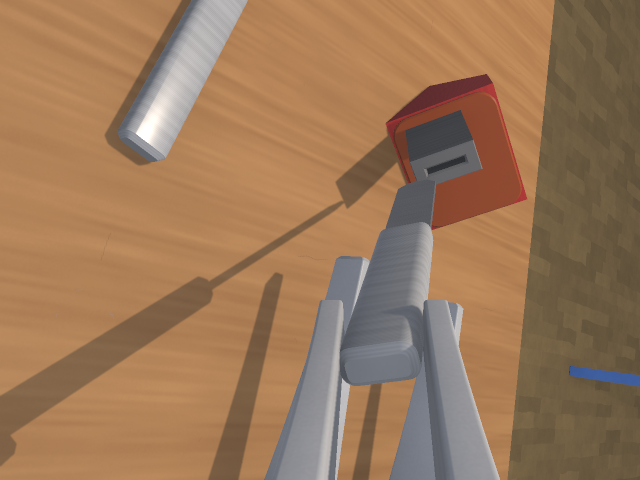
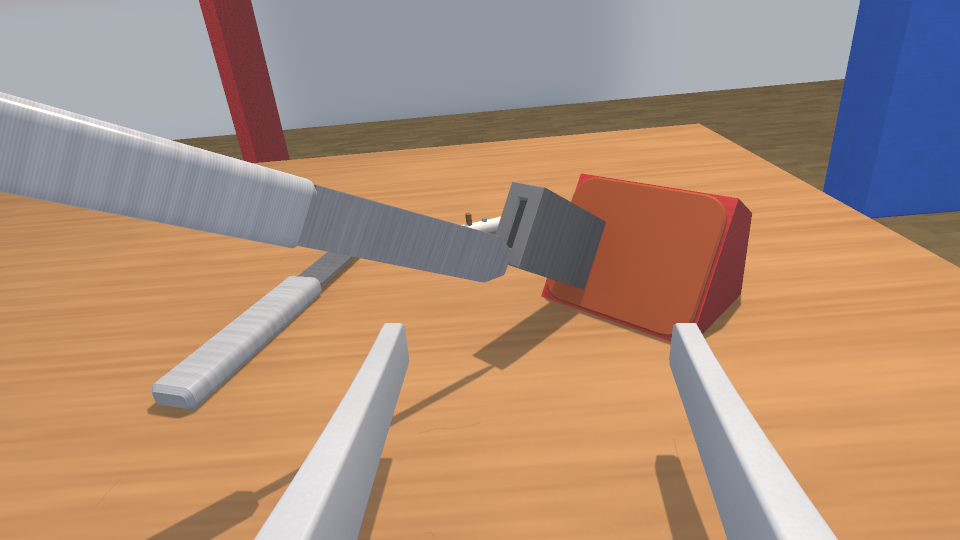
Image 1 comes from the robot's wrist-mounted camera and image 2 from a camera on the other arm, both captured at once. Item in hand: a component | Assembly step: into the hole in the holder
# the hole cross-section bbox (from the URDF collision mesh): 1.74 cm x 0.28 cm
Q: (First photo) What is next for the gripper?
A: Swing the component's tail end 5° to the right and 9° further from the camera, pivoting on its tip. Roll it 6° anticlockwise, as seen from its tail end. Move the component 13.5 mm to the right and 4.6 mm nearer to the camera. Then push it straight in.
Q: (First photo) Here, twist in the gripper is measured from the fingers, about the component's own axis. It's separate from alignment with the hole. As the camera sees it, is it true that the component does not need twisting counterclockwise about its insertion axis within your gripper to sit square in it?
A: Yes
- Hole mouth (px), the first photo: (446, 165)
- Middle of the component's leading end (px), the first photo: (417, 182)
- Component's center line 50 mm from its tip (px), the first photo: (410, 216)
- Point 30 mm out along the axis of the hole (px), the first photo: (453, 192)
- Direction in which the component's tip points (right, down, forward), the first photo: [0.20, -0.34, 0.92]
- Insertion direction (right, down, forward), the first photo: [0.08, -0.46, 0.89]
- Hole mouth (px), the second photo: (514, 223)
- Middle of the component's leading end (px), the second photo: (507, 263)
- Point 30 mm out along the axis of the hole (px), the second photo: (459, 199)
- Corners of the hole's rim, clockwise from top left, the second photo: (519, 198), (525, 200), (510, 248), (504, 246)
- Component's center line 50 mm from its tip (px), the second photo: (383, 233)
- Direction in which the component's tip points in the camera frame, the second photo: [0.74, 0.16, 0.65]
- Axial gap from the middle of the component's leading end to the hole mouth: 0.6 mm
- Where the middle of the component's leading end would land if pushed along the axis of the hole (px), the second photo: (508, 263)
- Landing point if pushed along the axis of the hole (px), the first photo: (417, 182)
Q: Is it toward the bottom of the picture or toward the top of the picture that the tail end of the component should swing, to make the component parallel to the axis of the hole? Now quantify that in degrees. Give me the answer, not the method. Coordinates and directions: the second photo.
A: Up, 4°
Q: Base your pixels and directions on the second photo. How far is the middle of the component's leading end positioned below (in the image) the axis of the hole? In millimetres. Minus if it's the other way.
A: 13.7
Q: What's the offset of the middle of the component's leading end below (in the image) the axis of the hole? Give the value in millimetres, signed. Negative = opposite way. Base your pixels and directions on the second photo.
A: 13.7
